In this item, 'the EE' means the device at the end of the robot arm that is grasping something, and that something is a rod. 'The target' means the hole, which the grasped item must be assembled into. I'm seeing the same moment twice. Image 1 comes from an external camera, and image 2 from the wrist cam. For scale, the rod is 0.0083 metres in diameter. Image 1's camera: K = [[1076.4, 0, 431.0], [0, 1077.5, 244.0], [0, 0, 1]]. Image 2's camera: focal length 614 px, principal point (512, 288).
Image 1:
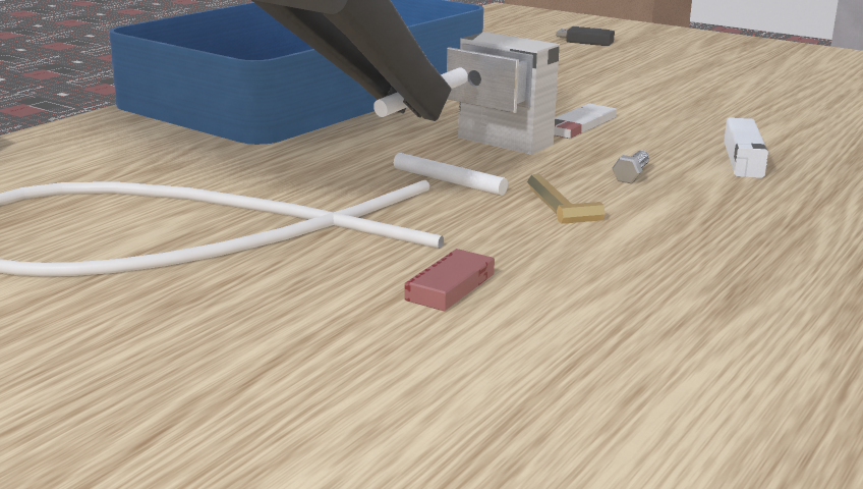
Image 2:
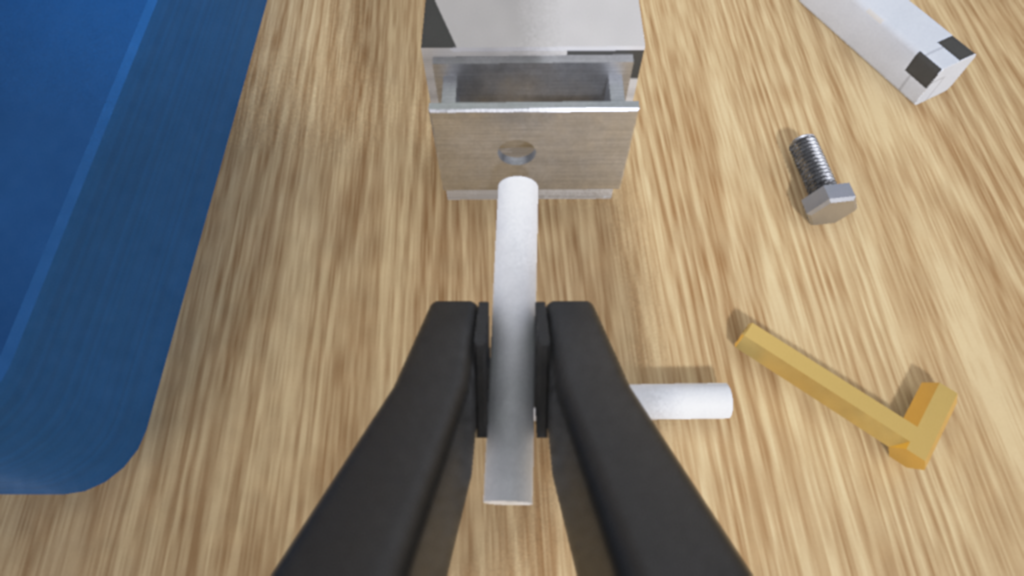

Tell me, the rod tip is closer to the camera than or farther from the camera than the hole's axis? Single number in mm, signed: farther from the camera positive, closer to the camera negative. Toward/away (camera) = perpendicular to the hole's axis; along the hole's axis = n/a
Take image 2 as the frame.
-3.8

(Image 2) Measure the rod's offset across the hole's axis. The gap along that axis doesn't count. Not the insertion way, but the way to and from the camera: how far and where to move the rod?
3.8 mm farther from the camera

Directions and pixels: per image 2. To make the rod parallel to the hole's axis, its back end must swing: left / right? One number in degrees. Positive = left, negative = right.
-1.9

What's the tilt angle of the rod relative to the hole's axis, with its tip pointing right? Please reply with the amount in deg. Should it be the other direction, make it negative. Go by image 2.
1.9

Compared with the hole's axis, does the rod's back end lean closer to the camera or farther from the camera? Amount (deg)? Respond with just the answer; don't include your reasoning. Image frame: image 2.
3.9° farther

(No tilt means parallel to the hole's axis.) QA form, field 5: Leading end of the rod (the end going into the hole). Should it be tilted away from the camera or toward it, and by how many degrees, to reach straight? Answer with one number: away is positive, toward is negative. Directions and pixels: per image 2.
3.9°
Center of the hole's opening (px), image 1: (474, 78)
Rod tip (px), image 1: (461, 75)
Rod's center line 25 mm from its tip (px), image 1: (430, 88)
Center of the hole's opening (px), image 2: (516, 152)
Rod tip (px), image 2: (518, 187)
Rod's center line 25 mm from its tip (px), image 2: (514, 297)
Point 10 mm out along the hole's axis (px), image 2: (517, 189)
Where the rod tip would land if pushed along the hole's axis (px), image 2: (517, 141)
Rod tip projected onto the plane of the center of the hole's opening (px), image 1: (475, 71)

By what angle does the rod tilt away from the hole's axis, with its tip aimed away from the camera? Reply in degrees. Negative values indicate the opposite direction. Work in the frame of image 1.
-3.3

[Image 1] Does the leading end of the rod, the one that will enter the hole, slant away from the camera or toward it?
toward
